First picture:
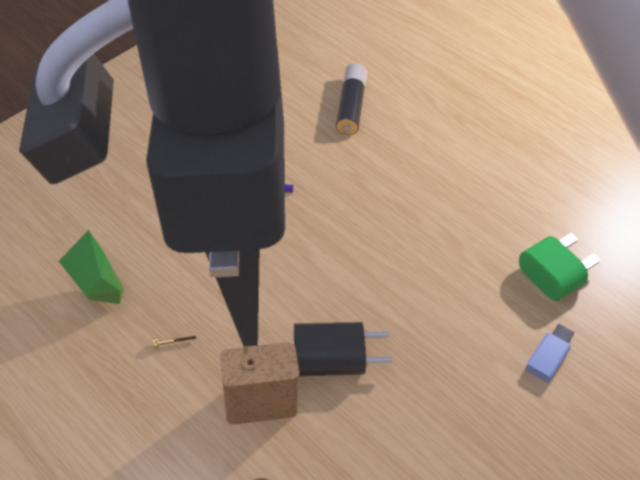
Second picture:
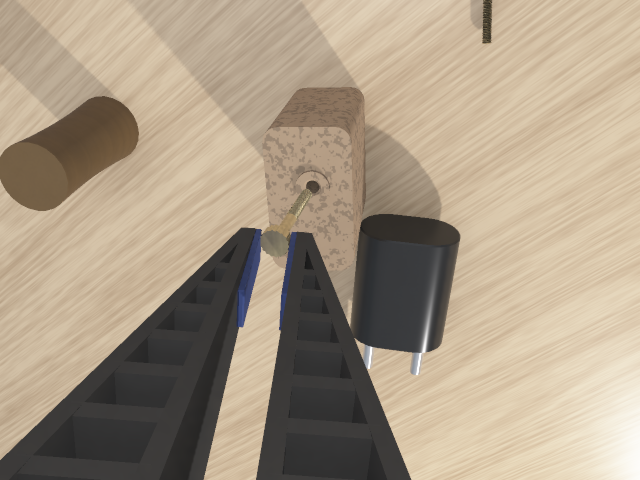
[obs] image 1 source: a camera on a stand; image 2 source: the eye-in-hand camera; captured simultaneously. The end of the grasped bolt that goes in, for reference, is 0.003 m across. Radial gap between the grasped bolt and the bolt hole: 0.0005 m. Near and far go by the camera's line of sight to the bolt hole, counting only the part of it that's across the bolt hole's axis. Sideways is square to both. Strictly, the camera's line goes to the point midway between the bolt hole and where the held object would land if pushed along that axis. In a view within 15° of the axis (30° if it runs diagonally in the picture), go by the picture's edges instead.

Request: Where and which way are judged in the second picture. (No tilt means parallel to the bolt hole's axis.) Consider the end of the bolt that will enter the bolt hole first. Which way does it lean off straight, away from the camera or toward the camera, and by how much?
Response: Toward the camera, 6°

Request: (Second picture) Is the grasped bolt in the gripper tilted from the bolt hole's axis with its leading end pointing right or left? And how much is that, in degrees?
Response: 5 degrees right

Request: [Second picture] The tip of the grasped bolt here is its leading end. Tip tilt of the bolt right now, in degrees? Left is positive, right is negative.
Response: -5°
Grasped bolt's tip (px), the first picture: (245, 352)
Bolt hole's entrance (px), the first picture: (250, 362)
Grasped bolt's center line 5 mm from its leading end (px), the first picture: (245, 348)
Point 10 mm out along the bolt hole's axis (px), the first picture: (249, 353)
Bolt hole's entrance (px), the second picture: (312, 187)
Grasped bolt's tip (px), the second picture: (306, 193)
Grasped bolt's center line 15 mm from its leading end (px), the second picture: (290, 219)
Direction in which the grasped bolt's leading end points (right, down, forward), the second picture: [0.26, -0.48, 0.84]
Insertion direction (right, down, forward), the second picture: [0.14, -0.44, 0.89]
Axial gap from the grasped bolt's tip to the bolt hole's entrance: 10.8 mm
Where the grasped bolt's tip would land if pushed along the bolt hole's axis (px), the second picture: (312, 179)
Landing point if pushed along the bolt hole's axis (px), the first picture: (246, 362)

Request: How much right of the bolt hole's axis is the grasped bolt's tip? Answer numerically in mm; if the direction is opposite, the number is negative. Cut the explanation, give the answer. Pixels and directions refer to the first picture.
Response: -2.5

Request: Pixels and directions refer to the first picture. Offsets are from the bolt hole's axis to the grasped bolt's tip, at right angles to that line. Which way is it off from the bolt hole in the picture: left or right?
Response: Left
